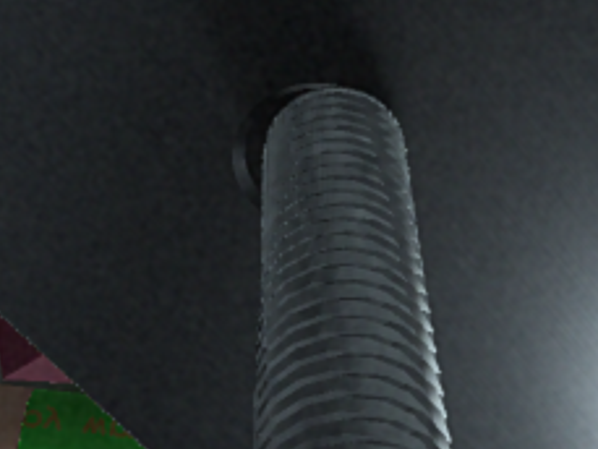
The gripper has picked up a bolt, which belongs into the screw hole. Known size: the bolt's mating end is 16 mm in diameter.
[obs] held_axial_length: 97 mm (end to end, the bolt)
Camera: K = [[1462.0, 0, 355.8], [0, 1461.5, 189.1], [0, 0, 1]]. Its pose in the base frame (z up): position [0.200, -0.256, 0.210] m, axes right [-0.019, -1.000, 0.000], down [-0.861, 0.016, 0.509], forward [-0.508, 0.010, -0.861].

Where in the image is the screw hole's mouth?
[317, 159]
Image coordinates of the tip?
[334, 147]
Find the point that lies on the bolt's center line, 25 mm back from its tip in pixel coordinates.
[340, 265]
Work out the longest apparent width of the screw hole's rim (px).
147
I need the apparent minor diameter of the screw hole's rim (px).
128
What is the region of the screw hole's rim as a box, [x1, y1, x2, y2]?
[243, 93, 390, 221]
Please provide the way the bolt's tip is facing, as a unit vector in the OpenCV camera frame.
[-0.04, -0.48, 0.88]
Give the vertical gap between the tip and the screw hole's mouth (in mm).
2
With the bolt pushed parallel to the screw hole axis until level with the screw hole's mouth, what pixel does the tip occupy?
[334, 137]
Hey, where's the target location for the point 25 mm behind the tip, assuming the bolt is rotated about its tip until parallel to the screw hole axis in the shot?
[331, 272]
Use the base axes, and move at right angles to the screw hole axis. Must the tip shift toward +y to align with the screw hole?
Yes
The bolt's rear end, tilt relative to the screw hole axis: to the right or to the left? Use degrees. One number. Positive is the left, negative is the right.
-2
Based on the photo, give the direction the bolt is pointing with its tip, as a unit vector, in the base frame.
[-0.03, 0.04, -1.00]
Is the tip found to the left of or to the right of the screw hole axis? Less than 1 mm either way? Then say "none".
Right
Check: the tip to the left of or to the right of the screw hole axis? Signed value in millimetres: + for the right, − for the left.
2
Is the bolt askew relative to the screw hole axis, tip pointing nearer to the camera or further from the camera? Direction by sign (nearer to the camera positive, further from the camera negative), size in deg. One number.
-2
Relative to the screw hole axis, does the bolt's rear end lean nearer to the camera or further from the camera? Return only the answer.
Nearer
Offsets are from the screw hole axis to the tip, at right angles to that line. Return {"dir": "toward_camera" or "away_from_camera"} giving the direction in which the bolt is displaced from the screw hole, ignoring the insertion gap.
{"dir": "toward_camera"}
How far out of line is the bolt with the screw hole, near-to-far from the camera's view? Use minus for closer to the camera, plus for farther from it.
-3 mm
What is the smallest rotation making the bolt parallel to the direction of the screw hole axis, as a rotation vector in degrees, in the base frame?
[-2, -2, 0]
